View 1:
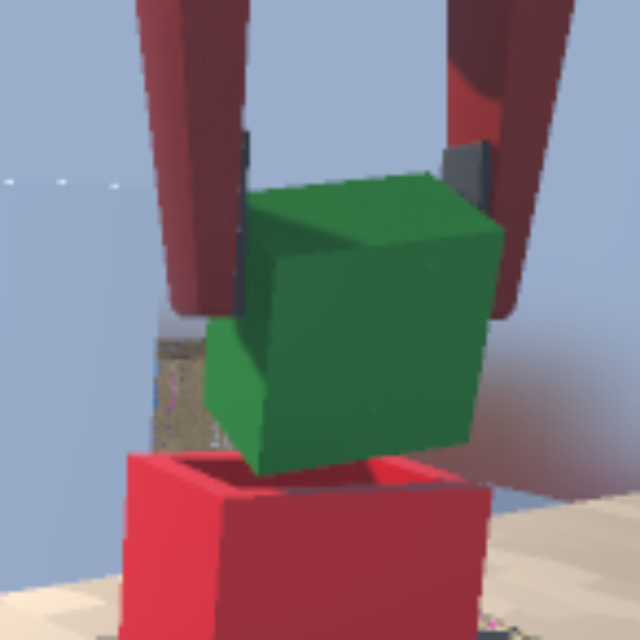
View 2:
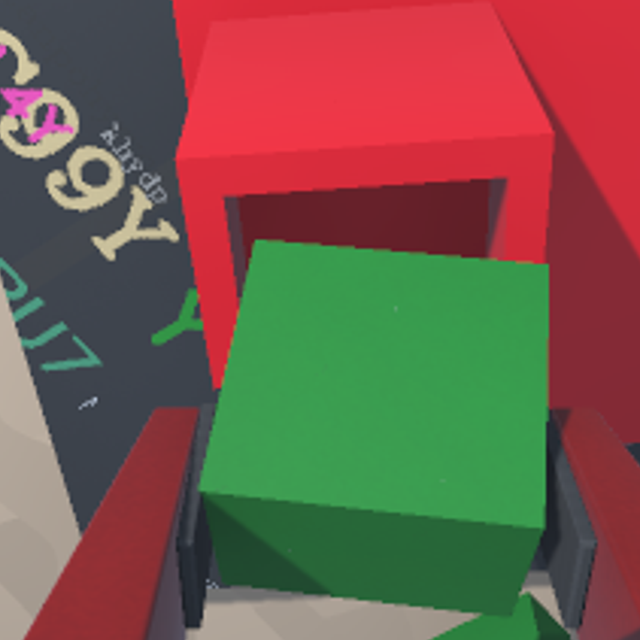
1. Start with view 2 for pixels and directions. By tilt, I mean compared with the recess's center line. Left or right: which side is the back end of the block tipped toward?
Left

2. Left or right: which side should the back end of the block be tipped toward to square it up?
Right

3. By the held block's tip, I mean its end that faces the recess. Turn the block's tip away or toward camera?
away

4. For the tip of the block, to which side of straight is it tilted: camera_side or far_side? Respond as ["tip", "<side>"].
["tip", "camera_side"]

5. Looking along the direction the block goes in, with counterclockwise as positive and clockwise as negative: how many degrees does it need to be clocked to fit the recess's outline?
4°

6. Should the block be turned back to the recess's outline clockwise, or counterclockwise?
counterclockwise

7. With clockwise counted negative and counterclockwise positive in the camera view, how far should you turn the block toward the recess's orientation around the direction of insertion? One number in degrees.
+4°

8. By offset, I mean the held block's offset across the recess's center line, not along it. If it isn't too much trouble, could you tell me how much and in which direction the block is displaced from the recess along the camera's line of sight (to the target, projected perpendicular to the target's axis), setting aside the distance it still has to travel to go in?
2.0 mm away from the camera

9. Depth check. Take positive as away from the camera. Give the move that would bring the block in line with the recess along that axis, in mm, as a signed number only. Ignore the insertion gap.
-2.0

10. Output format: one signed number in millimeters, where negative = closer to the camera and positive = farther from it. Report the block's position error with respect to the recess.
2.0

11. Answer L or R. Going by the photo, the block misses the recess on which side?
R

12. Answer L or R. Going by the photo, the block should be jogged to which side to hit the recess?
L
